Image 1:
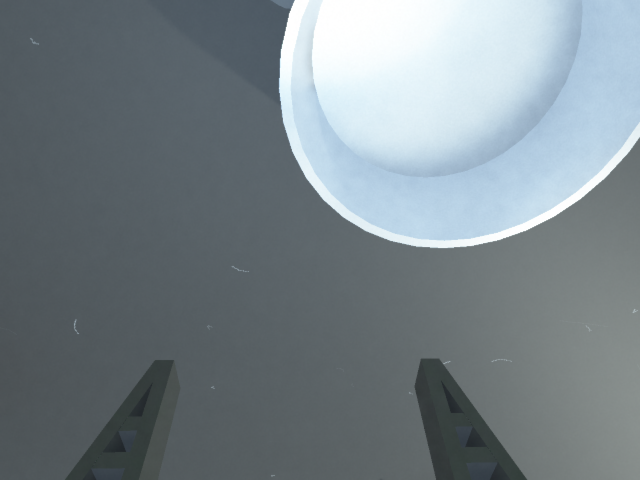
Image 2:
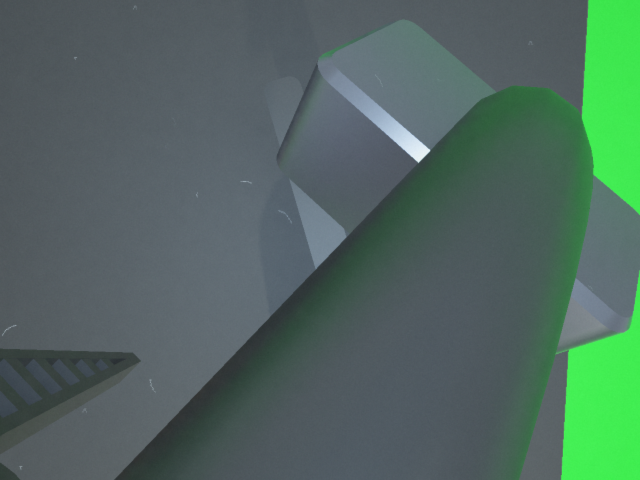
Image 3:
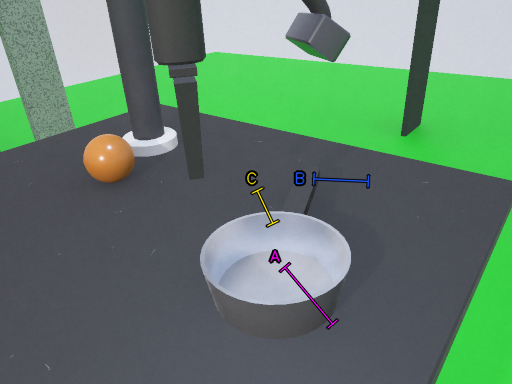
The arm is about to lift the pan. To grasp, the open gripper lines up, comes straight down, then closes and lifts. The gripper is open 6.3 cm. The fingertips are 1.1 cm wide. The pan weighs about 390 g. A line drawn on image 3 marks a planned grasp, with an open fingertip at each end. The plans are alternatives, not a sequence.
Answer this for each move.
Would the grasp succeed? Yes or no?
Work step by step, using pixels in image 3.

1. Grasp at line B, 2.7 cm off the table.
Open fingertips: (313, 178) and (368, 181)
Way in: a finger hits the pan at (314, 168).
Answer: No

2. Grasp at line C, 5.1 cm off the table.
Open fingertips: (257, 190) and (272, 223)
Way in: clear.
Between the pads: nothing. They close 0.9 cm short of it.
Answer: No
